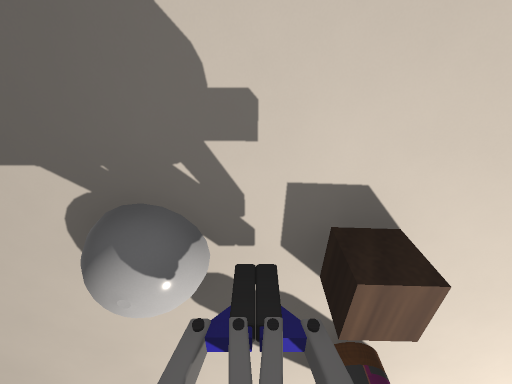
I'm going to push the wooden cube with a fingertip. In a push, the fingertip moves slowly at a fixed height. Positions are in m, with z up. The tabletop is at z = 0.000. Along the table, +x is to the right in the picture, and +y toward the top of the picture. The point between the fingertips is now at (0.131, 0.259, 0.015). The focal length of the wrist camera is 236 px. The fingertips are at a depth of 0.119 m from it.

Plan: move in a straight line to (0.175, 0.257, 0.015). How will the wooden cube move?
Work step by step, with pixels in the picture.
The push goes from (255, 272) to (343, 274).
In the picture, it goes mostly right.
The center of mass is at (371, 280). Projected to the push's height, it's at (368, 275).
The push's line passes through the center of mass.
Pushing right, through the center of mass, slides it with almost no turn.
Answer: It slides along with almost no turn.

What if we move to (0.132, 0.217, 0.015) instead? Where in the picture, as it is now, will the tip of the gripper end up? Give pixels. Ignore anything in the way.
(258, 323)

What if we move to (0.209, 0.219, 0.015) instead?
(389, 321)

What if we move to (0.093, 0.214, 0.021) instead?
(190, 336)

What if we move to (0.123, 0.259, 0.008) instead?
(242, 262)
